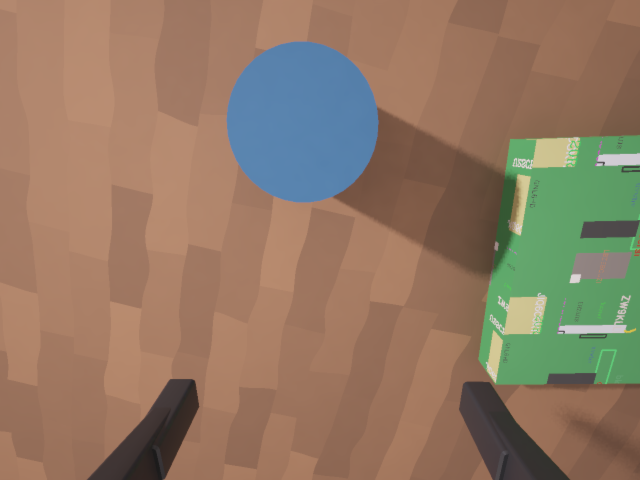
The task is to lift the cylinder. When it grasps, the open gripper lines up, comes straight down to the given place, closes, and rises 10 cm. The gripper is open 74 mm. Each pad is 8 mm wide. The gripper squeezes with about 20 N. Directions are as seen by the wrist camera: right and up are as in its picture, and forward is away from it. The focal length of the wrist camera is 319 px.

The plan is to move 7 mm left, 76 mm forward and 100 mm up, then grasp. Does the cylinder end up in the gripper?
Yes.

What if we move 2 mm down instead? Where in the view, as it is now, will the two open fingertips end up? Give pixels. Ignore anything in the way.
(198, 400) and (460, 403)

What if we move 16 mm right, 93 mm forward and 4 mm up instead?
(287, 308) and (416, 309)
